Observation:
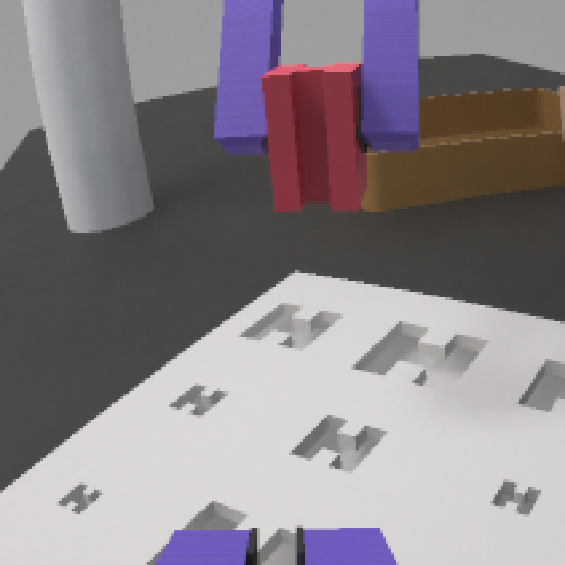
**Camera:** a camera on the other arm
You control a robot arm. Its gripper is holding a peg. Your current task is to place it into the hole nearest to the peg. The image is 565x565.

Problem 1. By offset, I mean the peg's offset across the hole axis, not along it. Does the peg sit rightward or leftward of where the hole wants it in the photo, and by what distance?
Rightward, 3.4 mm
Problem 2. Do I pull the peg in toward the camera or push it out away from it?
Pull it in toward the camera, 4.6 mm.
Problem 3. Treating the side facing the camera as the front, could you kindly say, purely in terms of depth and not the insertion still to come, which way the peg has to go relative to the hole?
Toward the front
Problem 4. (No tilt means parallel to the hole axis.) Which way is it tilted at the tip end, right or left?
left
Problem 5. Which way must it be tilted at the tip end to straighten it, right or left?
right
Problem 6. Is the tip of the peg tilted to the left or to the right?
The tip is tilted to the left.
